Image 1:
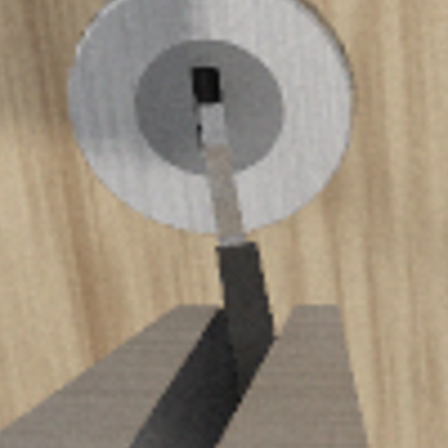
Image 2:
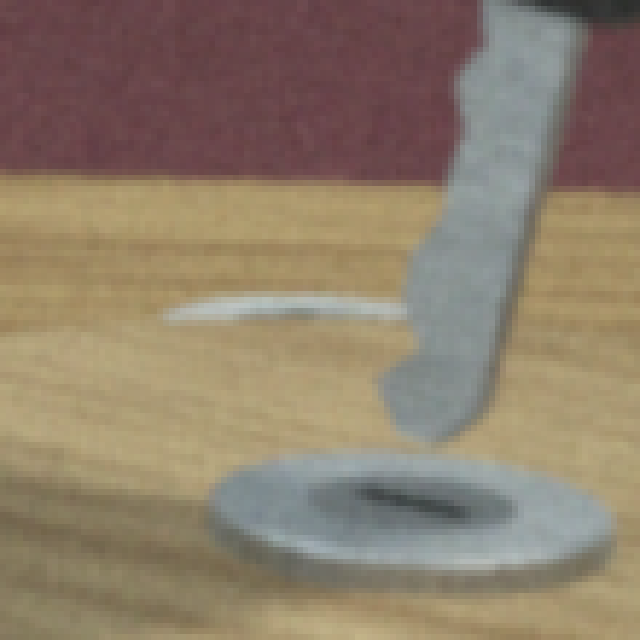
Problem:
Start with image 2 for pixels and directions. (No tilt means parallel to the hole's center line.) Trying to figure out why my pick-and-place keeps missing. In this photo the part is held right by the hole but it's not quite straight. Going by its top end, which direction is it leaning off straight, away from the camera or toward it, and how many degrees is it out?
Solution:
Away from the camera, 7°

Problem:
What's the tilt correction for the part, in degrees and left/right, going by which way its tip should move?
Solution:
10° right

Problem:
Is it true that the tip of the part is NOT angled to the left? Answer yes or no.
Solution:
no

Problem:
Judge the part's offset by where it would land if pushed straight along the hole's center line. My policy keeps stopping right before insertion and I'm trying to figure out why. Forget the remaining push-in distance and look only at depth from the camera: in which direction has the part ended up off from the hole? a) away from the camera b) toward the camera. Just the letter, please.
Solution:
a

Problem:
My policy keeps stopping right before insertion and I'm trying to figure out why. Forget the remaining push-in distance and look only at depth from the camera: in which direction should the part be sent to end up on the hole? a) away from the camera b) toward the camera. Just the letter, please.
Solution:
b
